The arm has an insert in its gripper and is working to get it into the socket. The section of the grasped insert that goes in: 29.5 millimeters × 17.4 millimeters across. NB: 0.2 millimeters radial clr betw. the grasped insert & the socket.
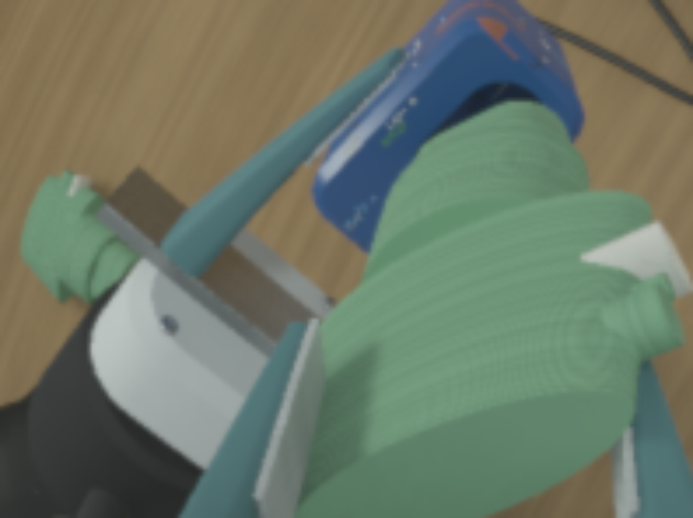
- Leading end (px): (490, 157)
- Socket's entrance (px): (479, 149)
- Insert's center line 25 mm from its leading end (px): (481, 226)
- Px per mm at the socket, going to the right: 5.2
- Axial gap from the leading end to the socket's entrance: 13 mm
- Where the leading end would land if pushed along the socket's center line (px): (490, 137)
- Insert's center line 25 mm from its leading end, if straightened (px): (491, 207)
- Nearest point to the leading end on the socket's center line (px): (479, 170)
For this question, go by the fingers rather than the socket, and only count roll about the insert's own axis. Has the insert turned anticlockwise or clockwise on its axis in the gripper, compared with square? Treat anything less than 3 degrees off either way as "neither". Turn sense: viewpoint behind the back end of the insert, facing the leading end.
Anticlockwise
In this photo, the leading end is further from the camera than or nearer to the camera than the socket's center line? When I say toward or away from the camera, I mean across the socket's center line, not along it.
Nearer
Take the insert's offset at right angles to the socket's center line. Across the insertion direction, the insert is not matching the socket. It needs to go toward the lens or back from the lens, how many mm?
Back from the lens, 2 mm.
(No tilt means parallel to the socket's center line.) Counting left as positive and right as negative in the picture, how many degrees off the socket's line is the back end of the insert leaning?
4°
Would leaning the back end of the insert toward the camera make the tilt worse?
No
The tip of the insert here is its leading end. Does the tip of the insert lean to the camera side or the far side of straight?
It leans to the camera side, by 7°.
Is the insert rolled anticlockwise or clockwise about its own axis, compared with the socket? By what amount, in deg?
Clockwise, 17 degrees
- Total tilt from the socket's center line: 8 degrees
